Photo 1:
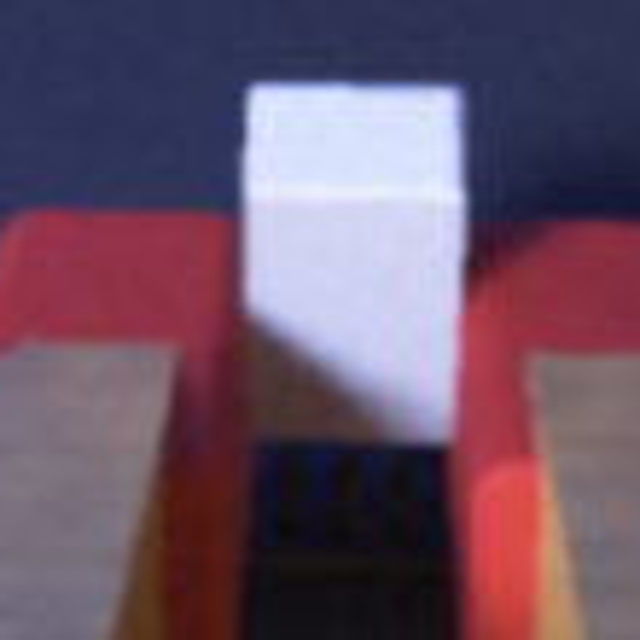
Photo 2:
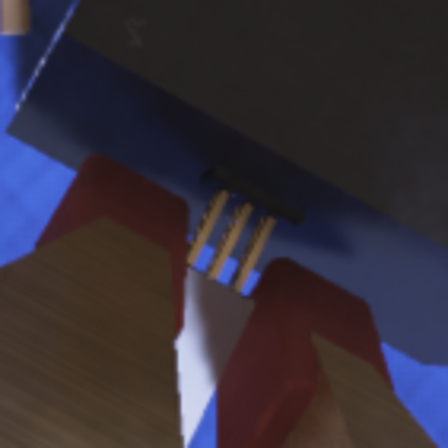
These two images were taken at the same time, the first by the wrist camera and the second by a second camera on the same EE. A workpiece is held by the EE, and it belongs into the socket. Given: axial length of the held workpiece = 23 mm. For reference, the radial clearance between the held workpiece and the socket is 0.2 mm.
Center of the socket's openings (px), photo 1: (346, 501)
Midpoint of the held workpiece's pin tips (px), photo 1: (349, 499)
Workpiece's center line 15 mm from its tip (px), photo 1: (353, 277)
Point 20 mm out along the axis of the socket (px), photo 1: (348, 197)
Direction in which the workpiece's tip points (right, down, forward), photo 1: [0.01, 0.79, 0.61]
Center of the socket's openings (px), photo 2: (247, 205)
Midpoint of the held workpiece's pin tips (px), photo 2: (244, 206)
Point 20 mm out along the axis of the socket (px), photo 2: (150, 401)
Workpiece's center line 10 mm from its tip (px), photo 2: (197, 301)
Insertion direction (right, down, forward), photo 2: [0.46, -0.84, 0.30]
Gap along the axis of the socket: 0 mm
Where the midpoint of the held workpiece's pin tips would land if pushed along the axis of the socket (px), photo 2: (245, 204)
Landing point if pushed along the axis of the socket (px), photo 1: (349, 501)
